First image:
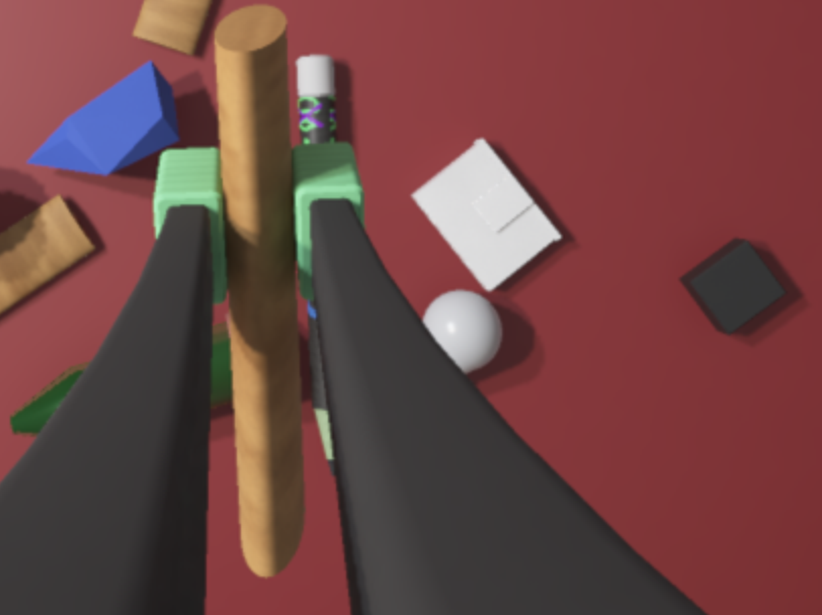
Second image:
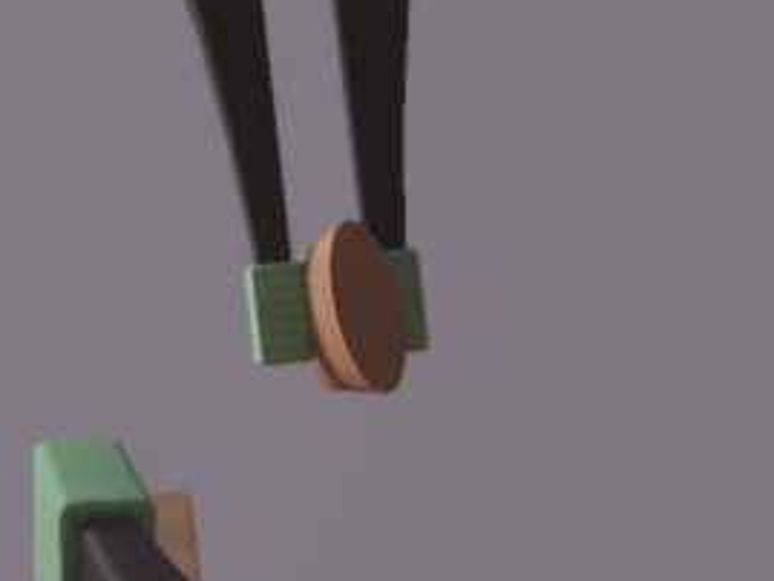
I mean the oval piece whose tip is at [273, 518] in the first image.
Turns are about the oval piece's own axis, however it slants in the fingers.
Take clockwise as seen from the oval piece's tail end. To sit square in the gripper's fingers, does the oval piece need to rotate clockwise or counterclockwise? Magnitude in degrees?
6° counterclockwise

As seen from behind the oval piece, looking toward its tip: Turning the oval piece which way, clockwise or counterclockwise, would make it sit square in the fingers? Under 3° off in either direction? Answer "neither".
counterclockwise

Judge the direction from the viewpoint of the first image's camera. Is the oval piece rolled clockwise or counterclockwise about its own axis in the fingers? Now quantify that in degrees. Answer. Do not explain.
6° clockwise

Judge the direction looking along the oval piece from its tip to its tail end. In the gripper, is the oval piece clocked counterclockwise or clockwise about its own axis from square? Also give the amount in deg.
6° counterclockwise
